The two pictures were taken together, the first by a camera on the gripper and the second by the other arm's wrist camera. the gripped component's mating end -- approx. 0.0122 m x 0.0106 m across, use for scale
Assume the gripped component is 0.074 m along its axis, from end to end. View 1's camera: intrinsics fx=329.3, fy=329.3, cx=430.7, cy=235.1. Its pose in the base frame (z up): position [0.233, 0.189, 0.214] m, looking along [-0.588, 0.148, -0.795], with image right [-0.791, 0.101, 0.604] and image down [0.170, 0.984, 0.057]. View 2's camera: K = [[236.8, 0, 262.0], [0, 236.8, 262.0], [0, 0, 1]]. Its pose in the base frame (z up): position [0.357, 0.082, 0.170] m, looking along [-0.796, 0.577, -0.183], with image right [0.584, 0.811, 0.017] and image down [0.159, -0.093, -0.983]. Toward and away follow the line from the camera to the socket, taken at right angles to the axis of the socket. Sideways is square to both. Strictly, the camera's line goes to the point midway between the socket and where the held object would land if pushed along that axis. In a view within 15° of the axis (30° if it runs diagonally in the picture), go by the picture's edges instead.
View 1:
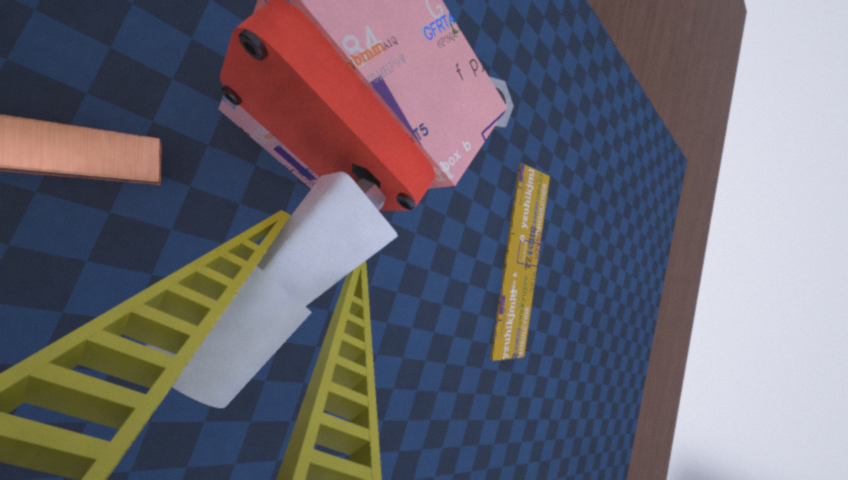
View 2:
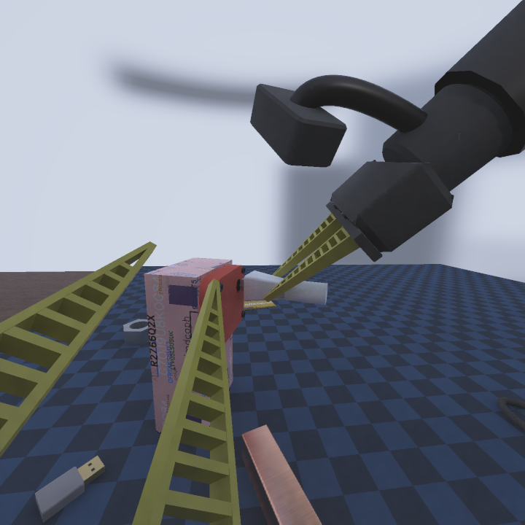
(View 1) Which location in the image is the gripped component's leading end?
(373, 191)
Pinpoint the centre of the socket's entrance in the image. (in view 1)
(366, 177)
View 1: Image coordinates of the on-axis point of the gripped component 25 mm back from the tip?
(321, 243)
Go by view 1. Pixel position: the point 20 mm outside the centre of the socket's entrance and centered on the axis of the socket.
(329, 223)
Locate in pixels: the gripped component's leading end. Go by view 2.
(242, 284)
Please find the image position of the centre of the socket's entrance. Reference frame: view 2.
(238, 285)
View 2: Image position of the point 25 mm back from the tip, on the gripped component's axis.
(268, 287)
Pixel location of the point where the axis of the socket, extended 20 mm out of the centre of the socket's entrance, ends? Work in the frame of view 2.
(260, 287)
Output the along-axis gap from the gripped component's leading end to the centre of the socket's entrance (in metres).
0.0018 m
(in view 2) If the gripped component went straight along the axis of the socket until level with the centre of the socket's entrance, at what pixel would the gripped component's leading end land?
(240, 284)
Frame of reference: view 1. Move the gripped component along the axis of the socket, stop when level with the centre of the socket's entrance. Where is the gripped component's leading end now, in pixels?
(376, 187)
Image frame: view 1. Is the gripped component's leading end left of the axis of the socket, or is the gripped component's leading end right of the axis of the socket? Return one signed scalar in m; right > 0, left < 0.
0.0049
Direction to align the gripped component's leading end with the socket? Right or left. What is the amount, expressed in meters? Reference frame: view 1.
Left, 0.0049 m
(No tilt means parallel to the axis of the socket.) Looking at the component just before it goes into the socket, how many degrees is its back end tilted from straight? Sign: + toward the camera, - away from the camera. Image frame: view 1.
+2°
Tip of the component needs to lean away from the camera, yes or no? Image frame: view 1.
No
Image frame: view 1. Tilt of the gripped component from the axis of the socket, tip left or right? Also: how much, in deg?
Right, 7°
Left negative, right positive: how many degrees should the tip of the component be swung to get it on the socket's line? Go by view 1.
-7°
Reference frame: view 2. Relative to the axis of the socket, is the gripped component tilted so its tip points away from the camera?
Yes
